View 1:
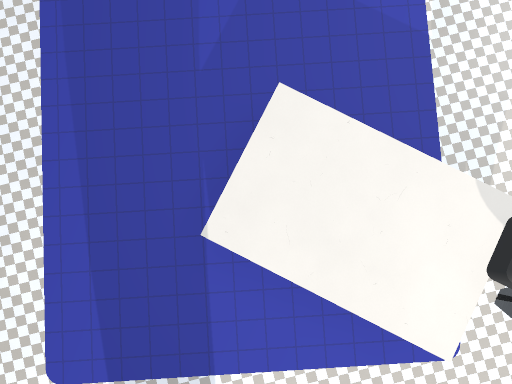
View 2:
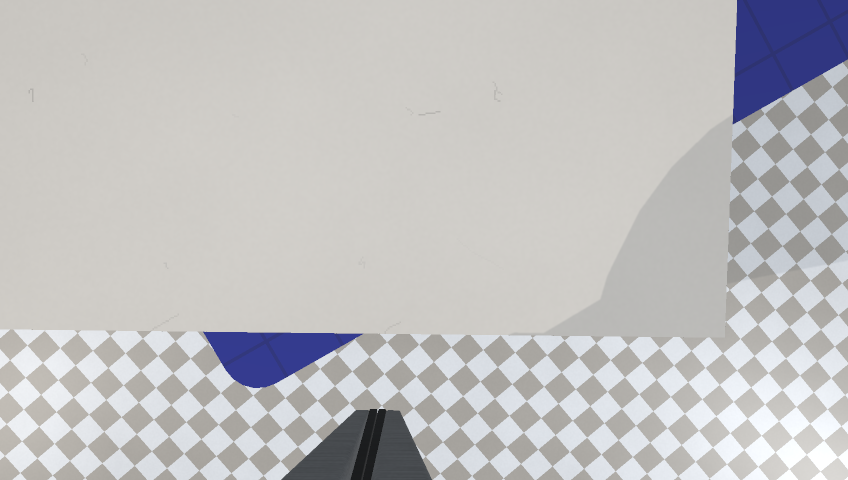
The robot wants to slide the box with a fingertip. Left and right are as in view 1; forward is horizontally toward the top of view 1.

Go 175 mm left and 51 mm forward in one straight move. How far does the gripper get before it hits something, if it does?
About 27 mm
